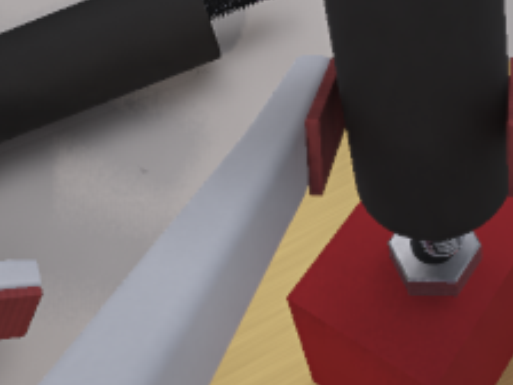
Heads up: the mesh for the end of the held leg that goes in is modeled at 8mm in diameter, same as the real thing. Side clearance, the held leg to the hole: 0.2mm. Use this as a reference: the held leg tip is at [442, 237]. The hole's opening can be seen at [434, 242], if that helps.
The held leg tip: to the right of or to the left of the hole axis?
Right

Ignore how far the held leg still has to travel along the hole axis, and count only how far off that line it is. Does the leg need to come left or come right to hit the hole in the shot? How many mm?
Left, 1.5 mm

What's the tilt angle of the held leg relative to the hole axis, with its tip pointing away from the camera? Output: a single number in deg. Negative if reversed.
0
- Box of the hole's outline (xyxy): [410, 220, 457, 264]
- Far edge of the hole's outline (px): [431, 221]
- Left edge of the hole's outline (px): [410, 245]
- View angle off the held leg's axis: 29°
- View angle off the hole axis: 29°
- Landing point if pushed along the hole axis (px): [443, 246]
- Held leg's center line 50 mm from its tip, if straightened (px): [422, 62]
